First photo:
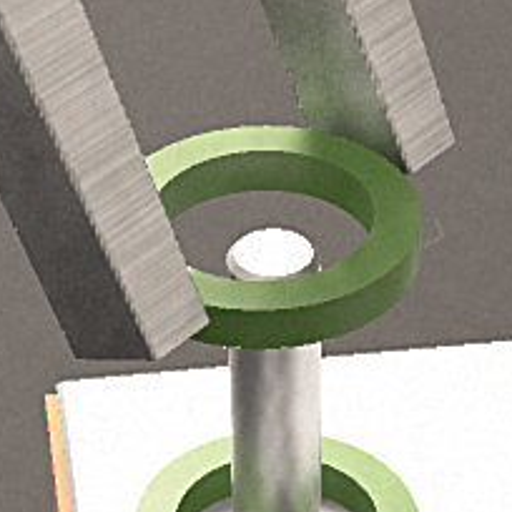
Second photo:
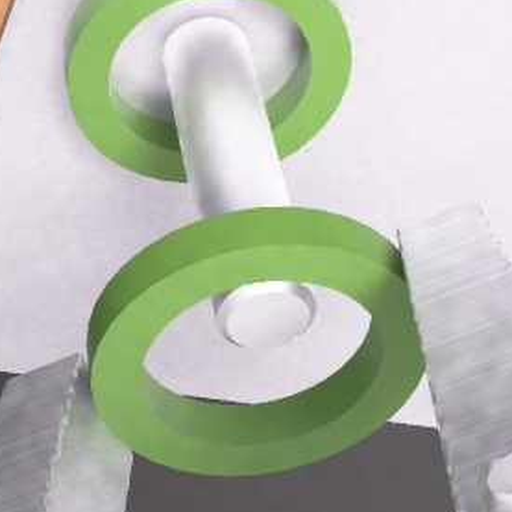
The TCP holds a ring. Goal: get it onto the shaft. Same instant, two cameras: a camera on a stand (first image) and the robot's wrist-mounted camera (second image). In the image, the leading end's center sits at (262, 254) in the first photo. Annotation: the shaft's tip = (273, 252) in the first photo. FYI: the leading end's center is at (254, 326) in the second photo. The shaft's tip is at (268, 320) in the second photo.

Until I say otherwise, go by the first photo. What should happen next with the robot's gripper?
It's lined up and straight, so push it straight on.
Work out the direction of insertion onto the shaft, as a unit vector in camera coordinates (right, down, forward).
[0.07, 0.81, 0.58]
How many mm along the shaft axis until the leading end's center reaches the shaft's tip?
0.3 mm
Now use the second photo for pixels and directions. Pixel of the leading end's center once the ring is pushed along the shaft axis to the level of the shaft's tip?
(253, 323)
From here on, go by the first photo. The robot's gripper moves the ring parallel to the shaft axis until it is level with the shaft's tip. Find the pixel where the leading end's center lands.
(262, 257)
